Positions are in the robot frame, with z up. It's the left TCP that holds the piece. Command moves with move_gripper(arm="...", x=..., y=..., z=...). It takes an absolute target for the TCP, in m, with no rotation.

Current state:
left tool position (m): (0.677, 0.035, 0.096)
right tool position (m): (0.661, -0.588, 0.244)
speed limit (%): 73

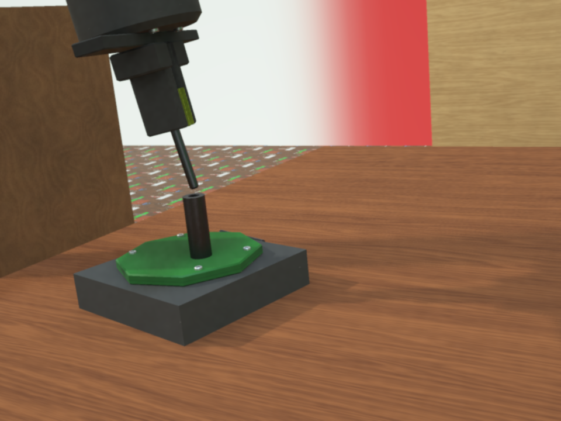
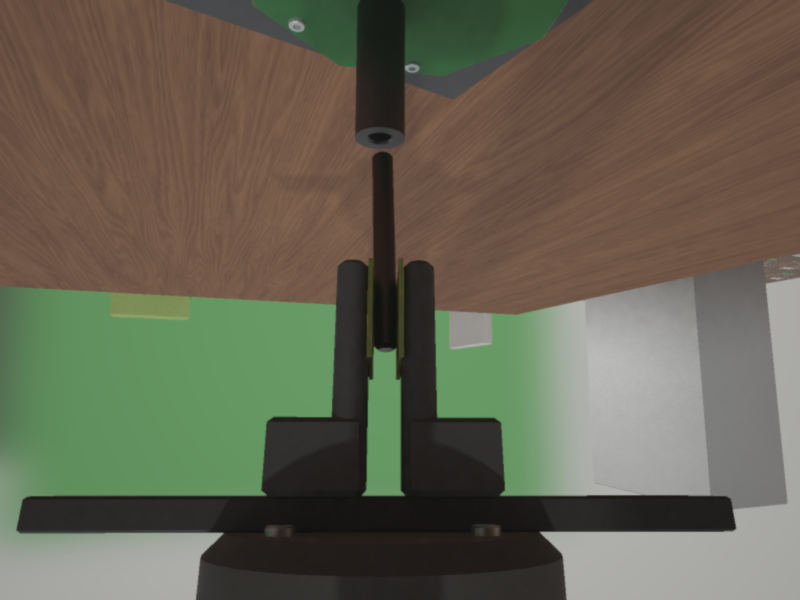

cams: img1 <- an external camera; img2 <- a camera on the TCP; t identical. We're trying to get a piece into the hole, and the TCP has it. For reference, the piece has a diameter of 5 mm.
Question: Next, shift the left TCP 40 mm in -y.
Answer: move_gripper(arm="left", x=0.677, y=-0.005, z=0.096)
